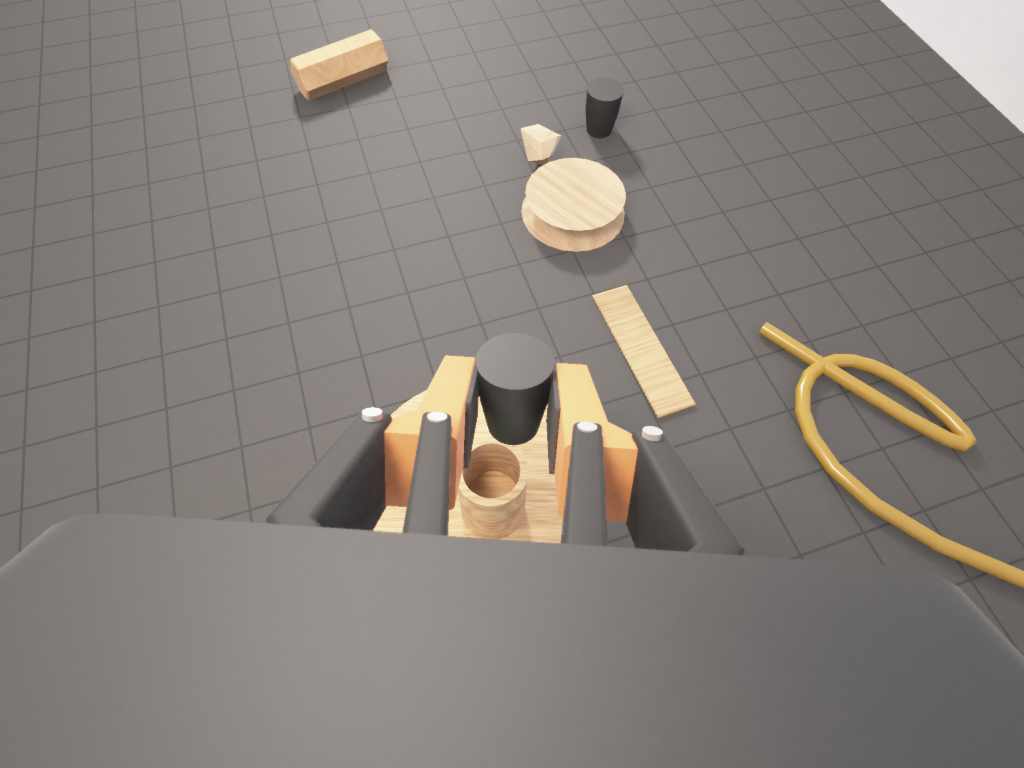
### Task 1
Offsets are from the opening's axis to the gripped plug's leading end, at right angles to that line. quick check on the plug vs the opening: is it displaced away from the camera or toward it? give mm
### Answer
toward the camera, 1 mm

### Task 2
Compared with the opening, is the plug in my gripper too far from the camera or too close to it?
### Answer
It's too close to the camera.

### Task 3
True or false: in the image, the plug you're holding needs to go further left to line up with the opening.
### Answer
True

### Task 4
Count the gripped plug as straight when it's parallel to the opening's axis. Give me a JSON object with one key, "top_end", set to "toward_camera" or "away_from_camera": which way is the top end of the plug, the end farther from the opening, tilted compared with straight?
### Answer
{"top_end": "away_from_camera"}

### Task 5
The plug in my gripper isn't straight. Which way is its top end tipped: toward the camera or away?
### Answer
Away from the camera.

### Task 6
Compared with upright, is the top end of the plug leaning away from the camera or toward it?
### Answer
away
